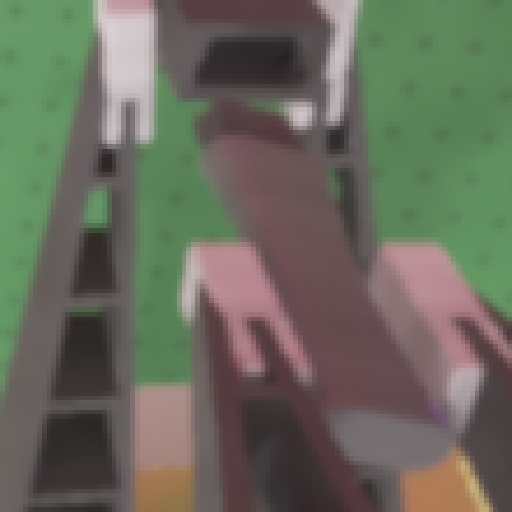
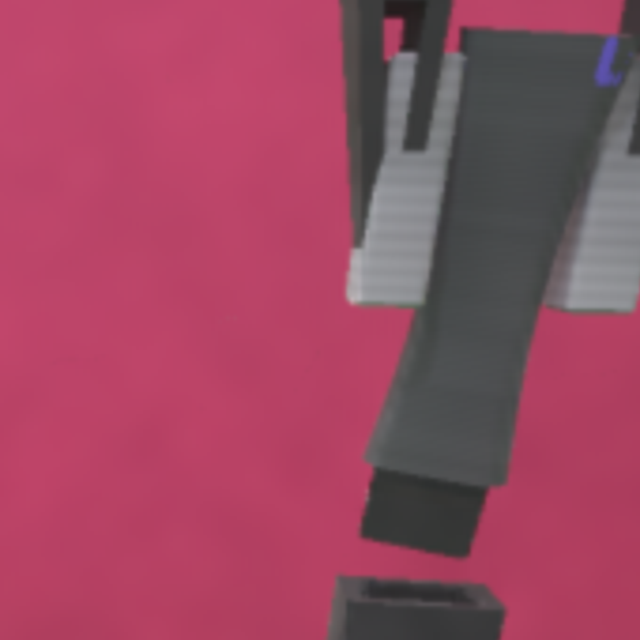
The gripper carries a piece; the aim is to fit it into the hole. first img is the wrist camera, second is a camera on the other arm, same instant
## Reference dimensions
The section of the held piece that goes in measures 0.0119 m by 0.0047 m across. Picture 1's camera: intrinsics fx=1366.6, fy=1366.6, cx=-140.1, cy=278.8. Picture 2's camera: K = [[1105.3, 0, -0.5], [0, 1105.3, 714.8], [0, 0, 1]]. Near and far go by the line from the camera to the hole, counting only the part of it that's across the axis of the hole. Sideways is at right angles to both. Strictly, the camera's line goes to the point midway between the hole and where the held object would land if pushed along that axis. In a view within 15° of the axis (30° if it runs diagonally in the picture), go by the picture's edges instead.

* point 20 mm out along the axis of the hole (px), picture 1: [303, 142]

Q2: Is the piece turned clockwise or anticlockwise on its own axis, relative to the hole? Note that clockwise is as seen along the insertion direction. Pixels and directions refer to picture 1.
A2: clockwise
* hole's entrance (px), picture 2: [418, 591]
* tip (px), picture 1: [243, 120]
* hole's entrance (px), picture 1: [255, 63]

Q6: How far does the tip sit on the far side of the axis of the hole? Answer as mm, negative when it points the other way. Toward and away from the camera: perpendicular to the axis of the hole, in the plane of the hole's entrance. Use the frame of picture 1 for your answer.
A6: 1.8
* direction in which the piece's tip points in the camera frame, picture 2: [-0.04, 0.83, 0.56]

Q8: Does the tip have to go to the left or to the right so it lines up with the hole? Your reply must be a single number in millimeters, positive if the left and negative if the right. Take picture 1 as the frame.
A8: -4.3

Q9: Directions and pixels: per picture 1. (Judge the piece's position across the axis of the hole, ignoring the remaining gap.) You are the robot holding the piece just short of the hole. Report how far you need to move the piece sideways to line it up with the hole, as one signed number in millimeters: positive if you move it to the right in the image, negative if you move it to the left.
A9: +4.3 mm
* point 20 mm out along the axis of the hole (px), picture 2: [450, 418]
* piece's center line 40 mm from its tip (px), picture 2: [520, 143]
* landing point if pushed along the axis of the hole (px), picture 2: [403, 601]
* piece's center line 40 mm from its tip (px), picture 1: [349, 369]

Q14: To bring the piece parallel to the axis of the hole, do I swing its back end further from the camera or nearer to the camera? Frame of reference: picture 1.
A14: nearer

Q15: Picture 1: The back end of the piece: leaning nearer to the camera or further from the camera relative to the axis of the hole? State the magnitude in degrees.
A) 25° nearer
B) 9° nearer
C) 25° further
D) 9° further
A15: D
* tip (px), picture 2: [414, 541]
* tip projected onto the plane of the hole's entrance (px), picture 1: [229, 94]

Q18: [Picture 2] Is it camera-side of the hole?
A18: Yes.

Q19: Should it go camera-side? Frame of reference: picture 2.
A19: No.
